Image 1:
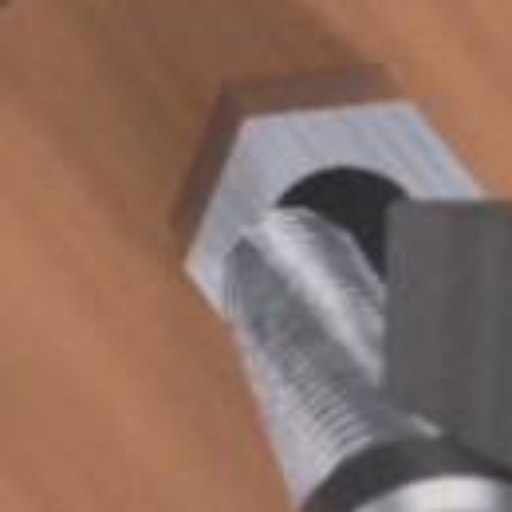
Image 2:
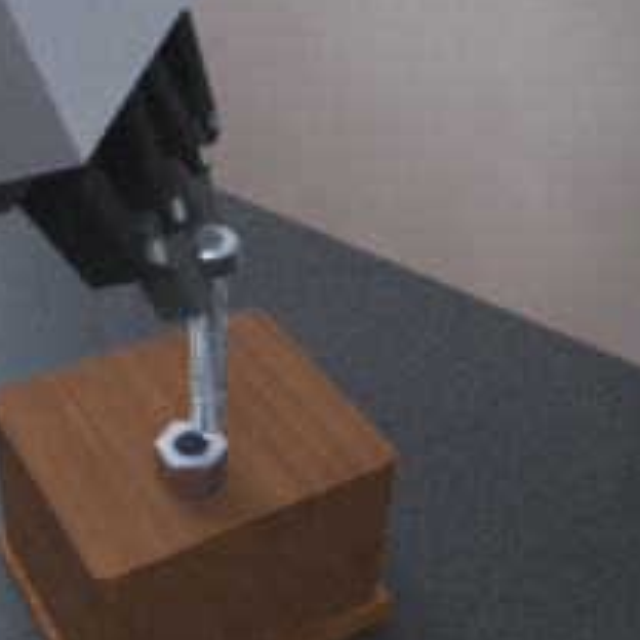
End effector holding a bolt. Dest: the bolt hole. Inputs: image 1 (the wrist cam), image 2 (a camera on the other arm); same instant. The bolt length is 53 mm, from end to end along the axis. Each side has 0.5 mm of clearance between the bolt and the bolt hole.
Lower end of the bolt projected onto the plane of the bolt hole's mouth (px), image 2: (206, 444)
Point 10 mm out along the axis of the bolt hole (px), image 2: (191, 413)
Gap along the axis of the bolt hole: 6.3 mm
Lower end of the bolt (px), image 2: (206, 425)
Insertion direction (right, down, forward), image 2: [-0.07, 0.78, 0.63]
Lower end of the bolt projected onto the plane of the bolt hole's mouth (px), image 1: (278, 253)
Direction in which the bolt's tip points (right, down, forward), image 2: [-0.07, 0.78, 0.63]
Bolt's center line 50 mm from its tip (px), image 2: (208, 250)
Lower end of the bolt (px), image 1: (292, 283)
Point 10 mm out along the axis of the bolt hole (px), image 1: (375, 298)
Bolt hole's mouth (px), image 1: (348, 250)
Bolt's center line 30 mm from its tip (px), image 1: (377, 461)
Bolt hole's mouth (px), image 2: (191, 443)
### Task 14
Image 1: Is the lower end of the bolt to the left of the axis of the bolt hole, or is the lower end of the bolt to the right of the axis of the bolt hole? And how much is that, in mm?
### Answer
Left, 3.7 mm
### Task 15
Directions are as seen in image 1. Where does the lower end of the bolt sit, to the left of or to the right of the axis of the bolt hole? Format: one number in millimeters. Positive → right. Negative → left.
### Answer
-3.7
